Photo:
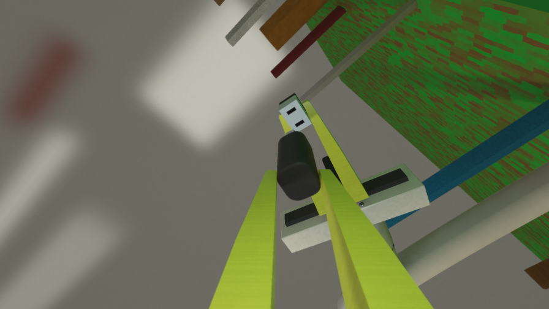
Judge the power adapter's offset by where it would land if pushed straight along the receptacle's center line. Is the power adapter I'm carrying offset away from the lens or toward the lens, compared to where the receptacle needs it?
It's offset away from the lens.
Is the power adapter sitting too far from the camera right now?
Yes
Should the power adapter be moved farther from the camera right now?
No
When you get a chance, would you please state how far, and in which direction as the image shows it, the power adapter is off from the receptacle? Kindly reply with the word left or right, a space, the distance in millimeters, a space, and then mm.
left 3 mm
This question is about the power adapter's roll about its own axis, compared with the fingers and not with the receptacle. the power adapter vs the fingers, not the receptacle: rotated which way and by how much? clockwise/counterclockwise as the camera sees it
counterclockwise, 29°
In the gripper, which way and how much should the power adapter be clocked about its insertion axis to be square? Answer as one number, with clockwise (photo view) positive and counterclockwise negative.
29°
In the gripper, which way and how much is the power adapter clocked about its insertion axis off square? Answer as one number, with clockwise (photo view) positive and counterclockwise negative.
-29°
